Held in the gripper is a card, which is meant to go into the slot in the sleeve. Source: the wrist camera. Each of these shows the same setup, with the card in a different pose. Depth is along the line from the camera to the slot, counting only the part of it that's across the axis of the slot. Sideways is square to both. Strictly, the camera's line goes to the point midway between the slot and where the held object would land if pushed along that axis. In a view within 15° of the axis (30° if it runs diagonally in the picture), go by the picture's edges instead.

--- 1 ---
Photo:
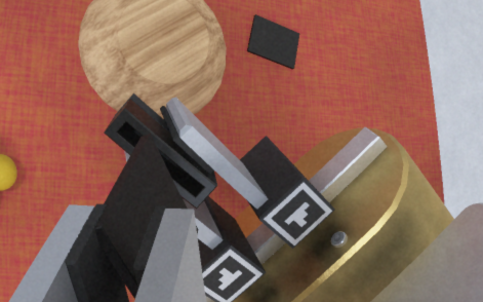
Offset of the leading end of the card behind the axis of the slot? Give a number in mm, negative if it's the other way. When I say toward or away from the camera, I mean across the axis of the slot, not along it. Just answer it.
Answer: -1.2

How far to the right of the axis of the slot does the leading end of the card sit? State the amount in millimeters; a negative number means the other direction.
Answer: 2.6
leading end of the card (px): [170, 184]
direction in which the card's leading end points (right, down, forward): [-0.03, -0.30, 0.95]
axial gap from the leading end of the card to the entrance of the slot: 20.5 mm

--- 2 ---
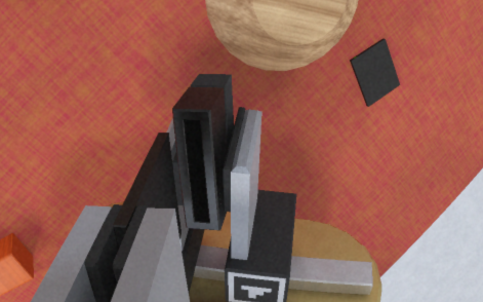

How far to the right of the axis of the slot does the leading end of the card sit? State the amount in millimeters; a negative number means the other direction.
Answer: -3.9
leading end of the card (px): [170, 184]
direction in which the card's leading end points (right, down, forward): [-0.03, -0.30, 0.95]
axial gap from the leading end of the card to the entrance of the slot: 7.1 mm

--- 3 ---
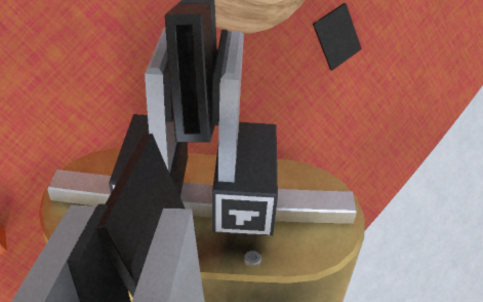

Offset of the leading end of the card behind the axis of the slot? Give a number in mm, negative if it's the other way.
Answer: 16.1
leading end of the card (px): [170, 184]
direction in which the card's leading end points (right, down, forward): [-0.03, -0.30, 0.95]
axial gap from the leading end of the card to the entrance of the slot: 16.5 mm

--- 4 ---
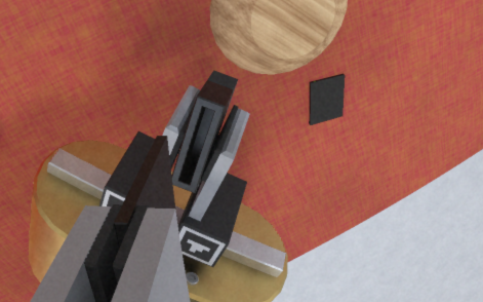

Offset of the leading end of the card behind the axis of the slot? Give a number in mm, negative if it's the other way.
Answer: -9.9
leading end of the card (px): [168, 188]
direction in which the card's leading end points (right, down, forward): [-0.05, -0.26, 0.96]
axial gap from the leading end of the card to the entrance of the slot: 37.9 mm

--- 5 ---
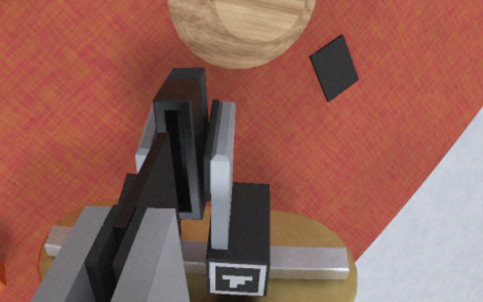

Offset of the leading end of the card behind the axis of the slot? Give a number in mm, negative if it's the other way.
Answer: 0.0

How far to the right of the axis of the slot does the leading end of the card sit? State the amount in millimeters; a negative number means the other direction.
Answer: 0.0
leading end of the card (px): [170, 184]
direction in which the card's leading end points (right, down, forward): [-0.03, -0.30, 0.95]
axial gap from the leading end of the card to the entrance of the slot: 9.1 mm

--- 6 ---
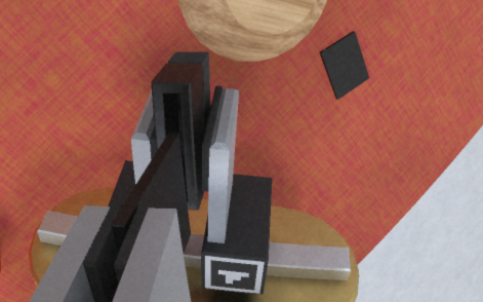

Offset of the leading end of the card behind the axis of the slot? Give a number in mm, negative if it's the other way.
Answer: 3.7

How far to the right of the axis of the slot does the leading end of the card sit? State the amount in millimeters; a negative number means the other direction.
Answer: 3.9
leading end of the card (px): [180, 185]
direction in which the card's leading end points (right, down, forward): [0.04, -0.29, 0.95]
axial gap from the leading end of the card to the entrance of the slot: 5.9 mm

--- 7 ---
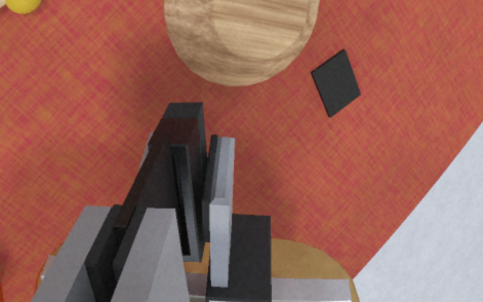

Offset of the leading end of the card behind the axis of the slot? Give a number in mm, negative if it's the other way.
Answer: -5.8

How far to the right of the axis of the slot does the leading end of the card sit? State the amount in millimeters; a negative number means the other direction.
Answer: -2.5
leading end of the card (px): [170, 184]
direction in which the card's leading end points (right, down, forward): [-0.03, -0.30, 0.95]
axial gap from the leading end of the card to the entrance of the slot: 0.9 mm

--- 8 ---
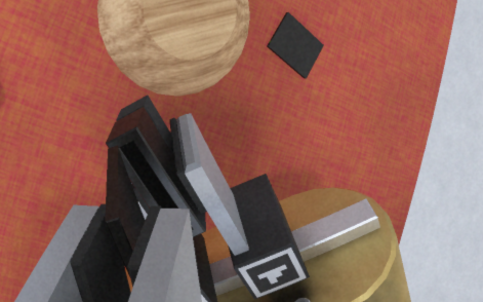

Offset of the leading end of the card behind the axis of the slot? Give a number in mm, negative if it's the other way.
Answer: -1.1

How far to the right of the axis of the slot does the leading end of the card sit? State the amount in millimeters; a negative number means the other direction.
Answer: -5.0
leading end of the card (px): [131, 198]
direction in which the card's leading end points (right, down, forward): [-0.33, -0.18, 0.93]
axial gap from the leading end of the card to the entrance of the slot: 7.9 mm
